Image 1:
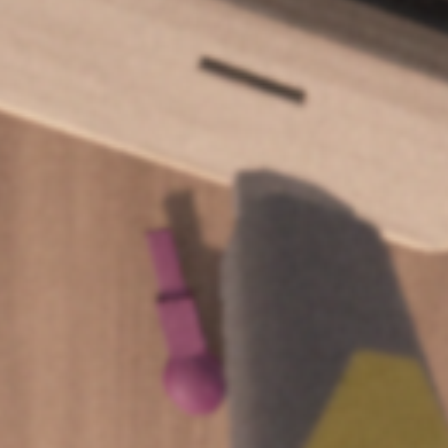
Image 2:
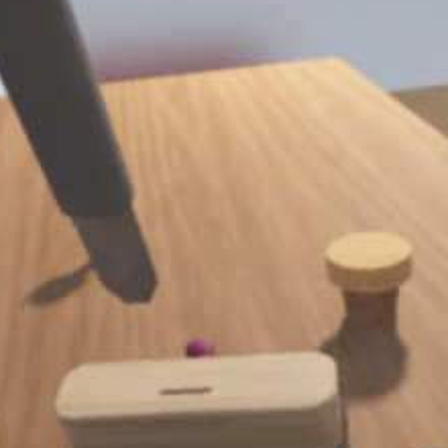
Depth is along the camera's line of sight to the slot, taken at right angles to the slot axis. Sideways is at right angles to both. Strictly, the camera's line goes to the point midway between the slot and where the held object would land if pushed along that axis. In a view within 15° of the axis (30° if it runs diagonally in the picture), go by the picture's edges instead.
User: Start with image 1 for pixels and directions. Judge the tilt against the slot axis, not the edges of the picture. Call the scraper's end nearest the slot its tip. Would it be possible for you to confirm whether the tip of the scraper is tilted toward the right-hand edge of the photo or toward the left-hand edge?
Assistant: It is tilted toward the left-hand edge.

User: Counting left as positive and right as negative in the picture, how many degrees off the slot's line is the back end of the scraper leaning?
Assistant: -2°

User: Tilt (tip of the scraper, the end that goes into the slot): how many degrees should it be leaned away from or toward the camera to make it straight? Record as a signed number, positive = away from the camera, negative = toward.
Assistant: -6°

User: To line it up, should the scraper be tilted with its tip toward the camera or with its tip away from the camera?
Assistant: Tilt it 6° with its tip toward the camera.

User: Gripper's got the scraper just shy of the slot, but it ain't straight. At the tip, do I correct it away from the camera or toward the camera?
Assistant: Toward

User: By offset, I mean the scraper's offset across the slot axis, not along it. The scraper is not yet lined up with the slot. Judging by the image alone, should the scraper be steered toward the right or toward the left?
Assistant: Toward the left

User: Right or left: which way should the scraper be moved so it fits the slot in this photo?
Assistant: left

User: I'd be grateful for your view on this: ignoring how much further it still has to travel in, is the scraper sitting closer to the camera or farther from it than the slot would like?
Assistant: farther

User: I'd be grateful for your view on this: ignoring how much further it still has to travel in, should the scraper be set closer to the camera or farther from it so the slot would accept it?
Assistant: closer

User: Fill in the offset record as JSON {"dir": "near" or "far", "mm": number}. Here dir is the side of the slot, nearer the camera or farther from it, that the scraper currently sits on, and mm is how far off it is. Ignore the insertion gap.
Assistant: {"dir": "far", "mm": 1.9}
